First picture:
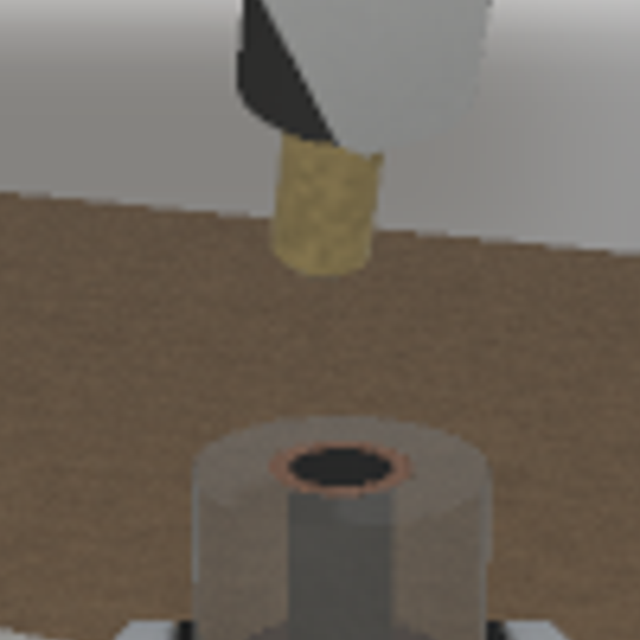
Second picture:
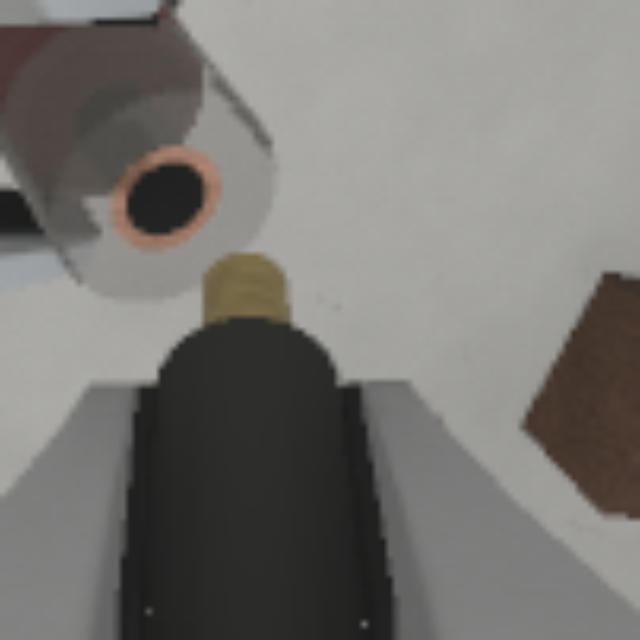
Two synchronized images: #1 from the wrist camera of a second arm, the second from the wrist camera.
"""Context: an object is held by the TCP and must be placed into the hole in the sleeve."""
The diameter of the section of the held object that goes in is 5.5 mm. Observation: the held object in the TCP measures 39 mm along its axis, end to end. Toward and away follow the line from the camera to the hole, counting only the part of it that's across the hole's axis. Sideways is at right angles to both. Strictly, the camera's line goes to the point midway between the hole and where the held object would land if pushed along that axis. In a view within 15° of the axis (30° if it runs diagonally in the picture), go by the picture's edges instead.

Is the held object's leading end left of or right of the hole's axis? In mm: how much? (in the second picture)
right, 1.2 mm
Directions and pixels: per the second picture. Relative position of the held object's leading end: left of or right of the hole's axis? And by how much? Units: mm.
right, 1.2 mm
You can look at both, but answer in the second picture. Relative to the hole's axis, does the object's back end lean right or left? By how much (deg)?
left, 19°
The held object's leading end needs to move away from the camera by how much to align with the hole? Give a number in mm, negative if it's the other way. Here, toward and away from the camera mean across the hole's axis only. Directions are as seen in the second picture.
0.5
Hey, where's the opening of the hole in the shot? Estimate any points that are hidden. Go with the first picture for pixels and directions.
(340, 467)
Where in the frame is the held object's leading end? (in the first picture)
(318, 257)
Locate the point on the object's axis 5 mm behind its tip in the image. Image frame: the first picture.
(328, 182)
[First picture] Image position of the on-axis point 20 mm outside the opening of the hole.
(341, 117)
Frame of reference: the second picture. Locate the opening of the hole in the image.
(165, 198)
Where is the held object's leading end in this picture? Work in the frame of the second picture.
(245, 280)
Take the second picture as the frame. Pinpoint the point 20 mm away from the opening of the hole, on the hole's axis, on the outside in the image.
(283, 371)
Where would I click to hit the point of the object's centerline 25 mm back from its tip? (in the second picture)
(252, 565)
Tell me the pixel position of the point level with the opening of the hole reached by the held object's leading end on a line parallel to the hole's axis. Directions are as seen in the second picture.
(177, 183)
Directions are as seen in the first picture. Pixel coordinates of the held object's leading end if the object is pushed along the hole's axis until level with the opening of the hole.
(319, 464)
